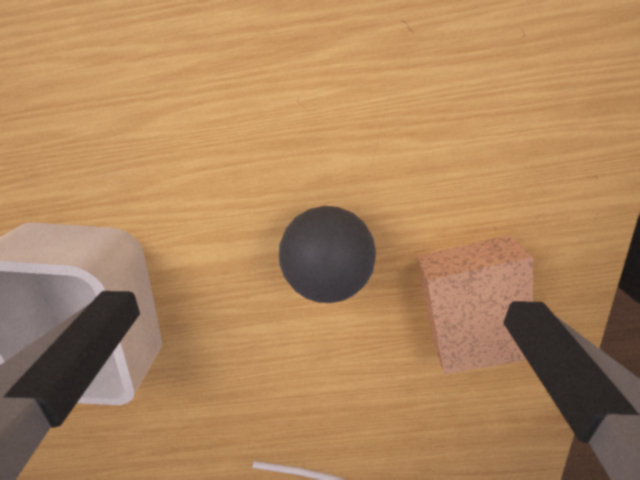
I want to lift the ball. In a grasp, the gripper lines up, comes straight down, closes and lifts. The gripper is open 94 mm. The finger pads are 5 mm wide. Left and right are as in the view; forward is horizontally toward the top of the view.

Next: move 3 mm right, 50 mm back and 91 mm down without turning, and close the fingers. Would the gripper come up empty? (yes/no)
yes

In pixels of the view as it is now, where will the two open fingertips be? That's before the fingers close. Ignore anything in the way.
[244, 269] and [414, 274]
